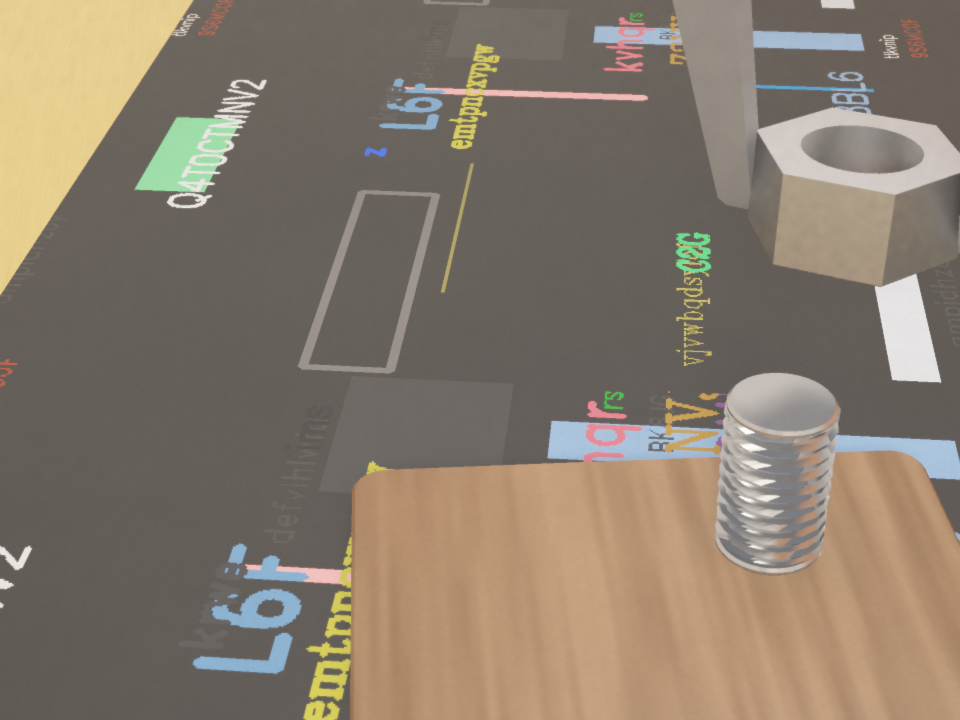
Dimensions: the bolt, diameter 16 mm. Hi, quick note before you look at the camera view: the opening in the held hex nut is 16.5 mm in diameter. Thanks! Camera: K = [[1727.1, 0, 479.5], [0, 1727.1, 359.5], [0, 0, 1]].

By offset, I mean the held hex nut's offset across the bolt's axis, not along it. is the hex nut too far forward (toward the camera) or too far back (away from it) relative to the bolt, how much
too far back, 16 mm

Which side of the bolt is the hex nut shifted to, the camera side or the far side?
The far side, 16 mm.

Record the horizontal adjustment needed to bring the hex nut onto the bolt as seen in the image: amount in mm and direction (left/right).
7 mm left

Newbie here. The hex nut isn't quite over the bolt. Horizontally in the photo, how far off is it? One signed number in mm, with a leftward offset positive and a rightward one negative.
-7 mm

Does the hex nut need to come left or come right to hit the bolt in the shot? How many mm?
Left, 7 mm

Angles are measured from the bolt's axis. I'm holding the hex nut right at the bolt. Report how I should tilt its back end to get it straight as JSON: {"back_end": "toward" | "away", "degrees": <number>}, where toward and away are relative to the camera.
{"back_end": "toward", "degrees": 3}

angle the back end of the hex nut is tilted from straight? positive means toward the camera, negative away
-3°
